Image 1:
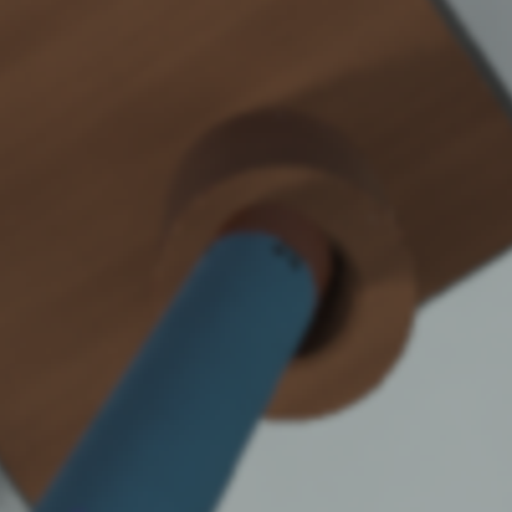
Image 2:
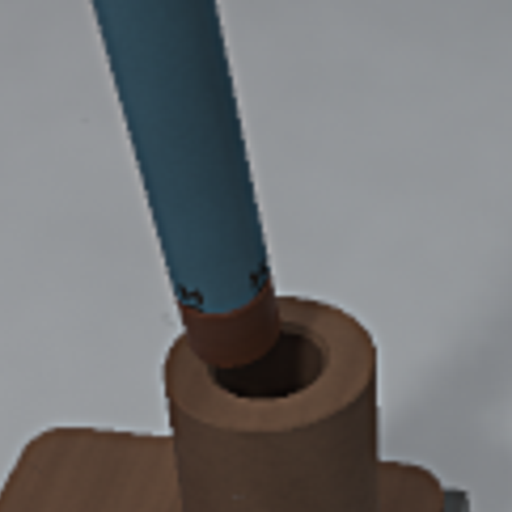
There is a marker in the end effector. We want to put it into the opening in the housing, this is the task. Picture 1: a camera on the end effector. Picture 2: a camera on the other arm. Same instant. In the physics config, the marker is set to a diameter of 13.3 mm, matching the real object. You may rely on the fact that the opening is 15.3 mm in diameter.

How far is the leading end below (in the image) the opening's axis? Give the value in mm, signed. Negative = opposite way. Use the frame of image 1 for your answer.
-5.0
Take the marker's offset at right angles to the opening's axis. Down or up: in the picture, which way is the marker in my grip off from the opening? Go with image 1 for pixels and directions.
up
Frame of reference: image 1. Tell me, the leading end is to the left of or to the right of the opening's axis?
left
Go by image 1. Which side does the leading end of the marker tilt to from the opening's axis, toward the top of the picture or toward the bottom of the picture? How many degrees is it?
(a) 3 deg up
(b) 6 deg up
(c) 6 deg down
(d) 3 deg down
b
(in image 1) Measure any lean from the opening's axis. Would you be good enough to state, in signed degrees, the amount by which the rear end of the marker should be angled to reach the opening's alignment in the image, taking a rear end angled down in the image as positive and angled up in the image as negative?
-6°
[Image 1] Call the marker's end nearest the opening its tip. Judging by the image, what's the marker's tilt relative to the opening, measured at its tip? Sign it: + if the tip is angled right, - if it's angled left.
11°
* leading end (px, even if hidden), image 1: (273, 256)
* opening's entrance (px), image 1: (286, 295)
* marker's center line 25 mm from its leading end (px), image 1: (231, 329)
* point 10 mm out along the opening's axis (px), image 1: (289, 314)
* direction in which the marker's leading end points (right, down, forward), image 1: [0.29, -0.17, 0.94]
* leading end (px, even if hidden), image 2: (234, 334)
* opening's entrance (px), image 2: (268, 359)
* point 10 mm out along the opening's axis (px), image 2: (263, 301)
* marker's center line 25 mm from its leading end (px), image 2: (204, 209)
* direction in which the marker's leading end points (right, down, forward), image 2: [0.27, 0.50, 0.82]
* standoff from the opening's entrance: 2.8 mm
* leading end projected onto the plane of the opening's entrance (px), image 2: (236, 349)
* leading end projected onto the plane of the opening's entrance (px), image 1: (272, 251)
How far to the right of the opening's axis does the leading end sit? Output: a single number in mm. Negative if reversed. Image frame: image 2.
-4.3
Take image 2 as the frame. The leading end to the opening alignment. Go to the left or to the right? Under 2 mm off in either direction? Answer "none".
right
